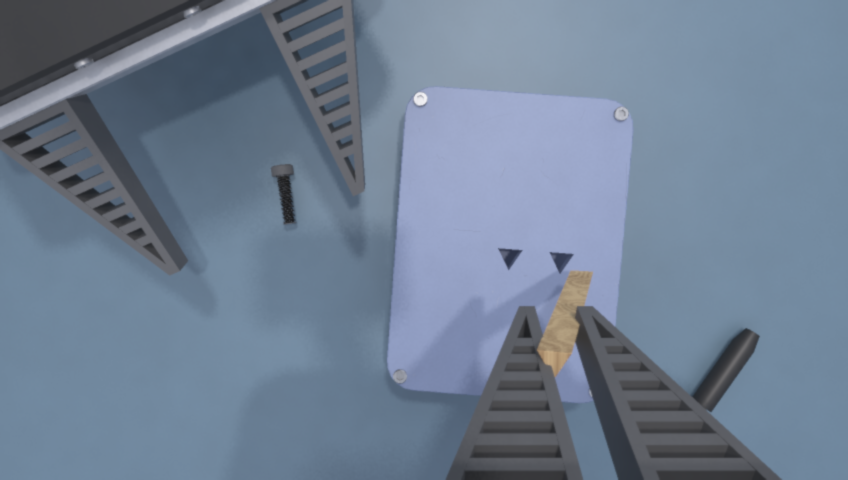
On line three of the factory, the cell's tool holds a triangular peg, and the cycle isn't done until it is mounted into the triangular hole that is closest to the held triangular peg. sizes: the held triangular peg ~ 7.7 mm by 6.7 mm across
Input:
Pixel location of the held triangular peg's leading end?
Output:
(581, 276)
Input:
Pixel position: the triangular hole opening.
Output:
(561, 260)
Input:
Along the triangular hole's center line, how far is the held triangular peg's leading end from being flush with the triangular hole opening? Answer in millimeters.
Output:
Unclear from nearly end-on: probably 13 to 37 mm. A look from the side would help.
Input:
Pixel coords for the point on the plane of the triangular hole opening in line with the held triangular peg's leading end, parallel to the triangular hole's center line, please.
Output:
(569, 271)
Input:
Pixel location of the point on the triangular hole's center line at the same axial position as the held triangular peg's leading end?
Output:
(572, 264)
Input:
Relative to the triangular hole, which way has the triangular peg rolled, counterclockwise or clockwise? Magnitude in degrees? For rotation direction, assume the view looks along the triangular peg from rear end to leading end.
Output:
4° counterclockwise
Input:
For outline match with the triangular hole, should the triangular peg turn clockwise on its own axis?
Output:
yes
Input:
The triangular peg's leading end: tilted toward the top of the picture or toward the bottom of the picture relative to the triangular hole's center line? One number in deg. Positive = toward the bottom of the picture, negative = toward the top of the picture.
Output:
-8
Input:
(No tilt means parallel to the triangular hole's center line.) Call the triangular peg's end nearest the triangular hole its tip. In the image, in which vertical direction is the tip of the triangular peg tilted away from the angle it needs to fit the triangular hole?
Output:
Up
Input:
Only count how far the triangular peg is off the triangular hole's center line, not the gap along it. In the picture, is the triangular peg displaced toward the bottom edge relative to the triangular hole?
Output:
Yes
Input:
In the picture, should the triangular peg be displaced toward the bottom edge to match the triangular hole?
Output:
No
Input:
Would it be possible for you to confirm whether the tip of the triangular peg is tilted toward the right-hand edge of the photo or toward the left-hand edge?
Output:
It is tilted toward the right-hand edge.
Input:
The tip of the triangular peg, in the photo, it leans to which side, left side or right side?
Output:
right
